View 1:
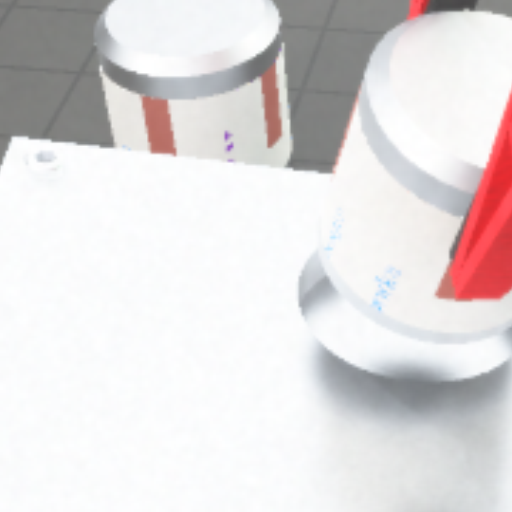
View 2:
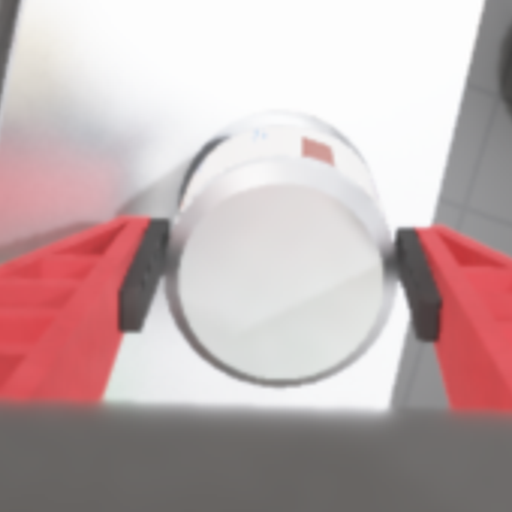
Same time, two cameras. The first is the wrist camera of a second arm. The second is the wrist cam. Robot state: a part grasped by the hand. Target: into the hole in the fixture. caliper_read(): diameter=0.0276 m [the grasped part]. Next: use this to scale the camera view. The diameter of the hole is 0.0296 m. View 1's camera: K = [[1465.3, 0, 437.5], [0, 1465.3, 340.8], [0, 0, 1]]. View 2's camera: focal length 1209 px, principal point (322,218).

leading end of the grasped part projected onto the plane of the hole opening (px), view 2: (274,213)

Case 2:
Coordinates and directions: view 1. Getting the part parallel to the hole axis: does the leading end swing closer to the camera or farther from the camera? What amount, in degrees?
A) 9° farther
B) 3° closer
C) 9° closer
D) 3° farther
C
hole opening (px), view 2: (279,212)
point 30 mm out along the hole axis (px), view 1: (447,98)
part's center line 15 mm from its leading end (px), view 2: (282,248)
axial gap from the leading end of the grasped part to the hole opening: 7 mm
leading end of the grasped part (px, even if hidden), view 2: (283,219)
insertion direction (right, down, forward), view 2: [-0.22, -0.13, 0.97]
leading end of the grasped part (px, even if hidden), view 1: (424,260)
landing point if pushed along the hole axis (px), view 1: (418,301)
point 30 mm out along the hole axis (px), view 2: (325,244)
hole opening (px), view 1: (415,297)

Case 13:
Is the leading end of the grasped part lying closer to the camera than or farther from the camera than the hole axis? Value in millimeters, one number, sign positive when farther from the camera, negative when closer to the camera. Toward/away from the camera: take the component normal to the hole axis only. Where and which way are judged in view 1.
-1

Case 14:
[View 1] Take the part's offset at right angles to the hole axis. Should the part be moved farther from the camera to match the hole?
Yes

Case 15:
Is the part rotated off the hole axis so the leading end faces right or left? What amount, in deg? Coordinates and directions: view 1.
9° left

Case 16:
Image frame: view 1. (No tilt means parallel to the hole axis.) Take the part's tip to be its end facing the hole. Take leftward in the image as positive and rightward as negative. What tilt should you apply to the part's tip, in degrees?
-9°
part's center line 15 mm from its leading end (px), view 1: (459,179)

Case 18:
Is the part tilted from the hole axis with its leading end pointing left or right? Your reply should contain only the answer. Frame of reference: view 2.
right

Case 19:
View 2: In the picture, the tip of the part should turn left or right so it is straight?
left

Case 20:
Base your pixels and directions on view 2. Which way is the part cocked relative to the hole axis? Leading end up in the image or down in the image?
up

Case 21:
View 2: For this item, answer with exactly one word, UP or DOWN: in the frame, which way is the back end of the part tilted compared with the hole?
DOWN
